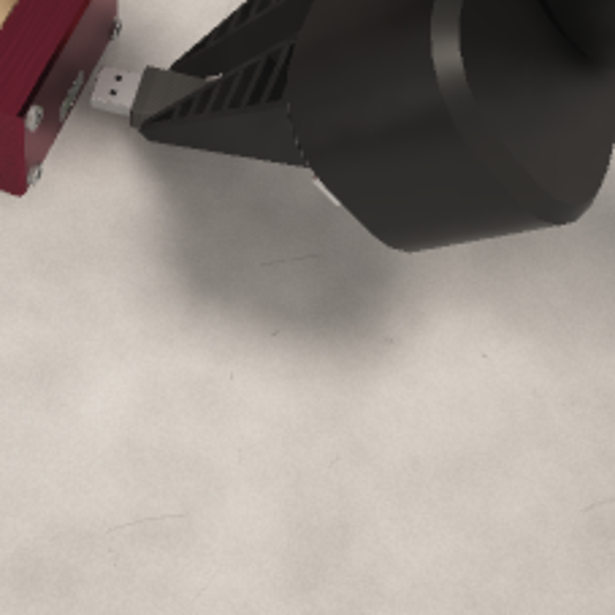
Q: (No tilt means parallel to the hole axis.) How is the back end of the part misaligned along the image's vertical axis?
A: Tilted up
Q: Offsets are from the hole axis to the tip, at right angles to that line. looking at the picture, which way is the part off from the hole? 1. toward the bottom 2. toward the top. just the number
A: 2
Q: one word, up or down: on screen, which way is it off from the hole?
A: up
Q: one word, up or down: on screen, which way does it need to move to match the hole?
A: down
